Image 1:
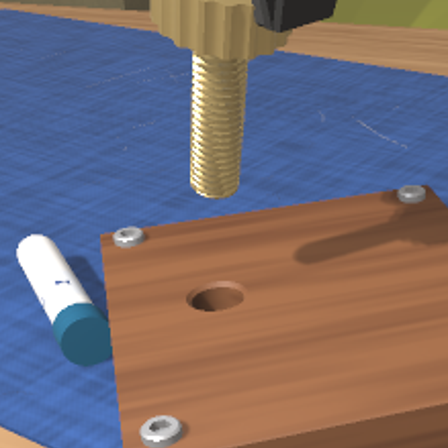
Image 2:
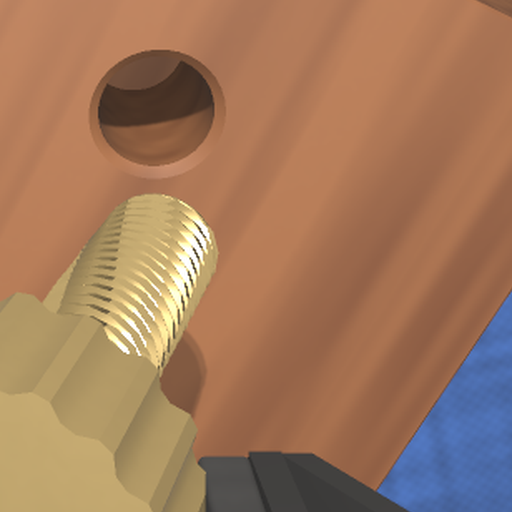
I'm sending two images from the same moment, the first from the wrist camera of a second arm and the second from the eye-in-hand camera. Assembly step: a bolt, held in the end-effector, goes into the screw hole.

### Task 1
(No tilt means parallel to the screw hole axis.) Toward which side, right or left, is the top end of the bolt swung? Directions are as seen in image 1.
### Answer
right
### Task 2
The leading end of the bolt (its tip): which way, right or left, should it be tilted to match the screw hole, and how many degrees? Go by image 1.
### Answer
Right, 9°
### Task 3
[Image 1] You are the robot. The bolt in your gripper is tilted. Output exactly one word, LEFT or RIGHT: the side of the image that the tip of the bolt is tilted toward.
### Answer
LEFT
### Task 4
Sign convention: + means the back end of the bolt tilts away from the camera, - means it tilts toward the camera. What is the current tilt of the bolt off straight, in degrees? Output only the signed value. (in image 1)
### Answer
-18
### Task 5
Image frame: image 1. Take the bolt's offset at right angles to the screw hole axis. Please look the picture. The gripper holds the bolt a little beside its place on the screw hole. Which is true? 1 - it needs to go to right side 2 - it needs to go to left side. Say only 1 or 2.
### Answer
2
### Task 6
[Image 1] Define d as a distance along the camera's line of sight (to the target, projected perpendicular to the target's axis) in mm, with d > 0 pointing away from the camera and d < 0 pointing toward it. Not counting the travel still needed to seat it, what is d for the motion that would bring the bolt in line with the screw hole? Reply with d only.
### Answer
0.7
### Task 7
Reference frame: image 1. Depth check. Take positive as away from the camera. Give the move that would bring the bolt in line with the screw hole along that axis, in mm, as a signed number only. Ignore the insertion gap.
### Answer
+0.7
